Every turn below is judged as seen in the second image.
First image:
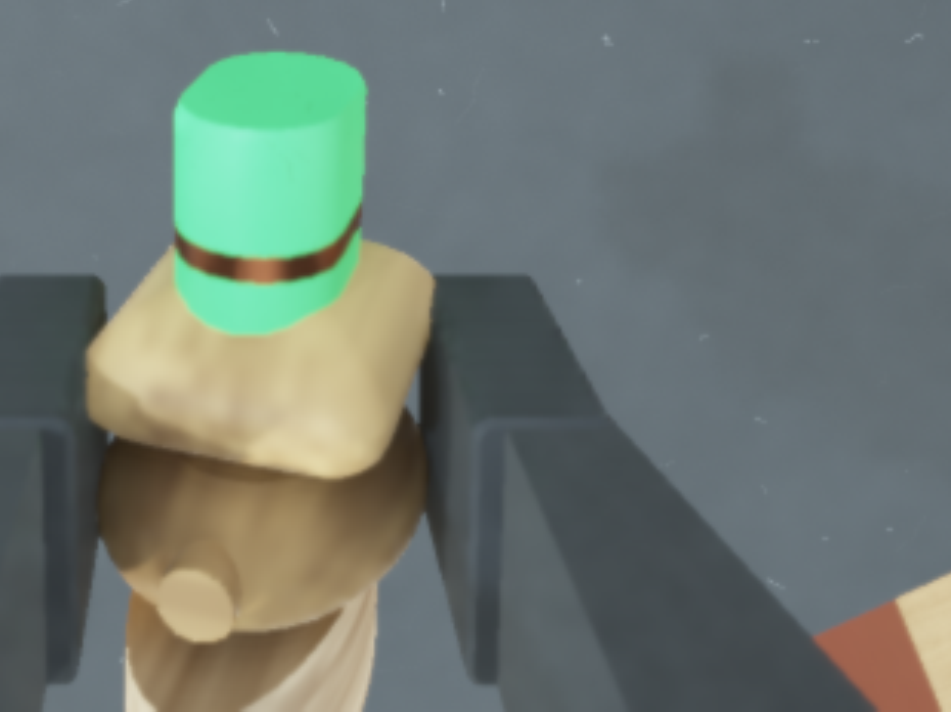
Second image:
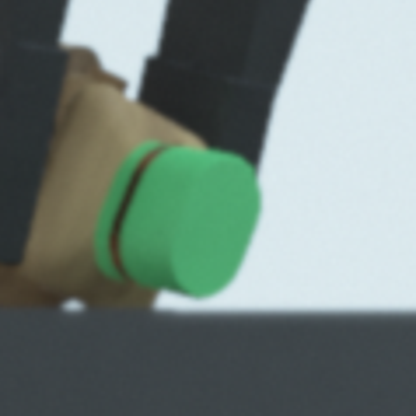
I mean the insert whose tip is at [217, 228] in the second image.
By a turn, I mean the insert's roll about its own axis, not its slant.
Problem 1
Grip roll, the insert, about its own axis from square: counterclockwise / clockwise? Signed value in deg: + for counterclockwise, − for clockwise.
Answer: -17

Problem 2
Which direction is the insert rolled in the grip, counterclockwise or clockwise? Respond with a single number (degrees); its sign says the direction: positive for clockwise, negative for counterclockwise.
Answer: 17
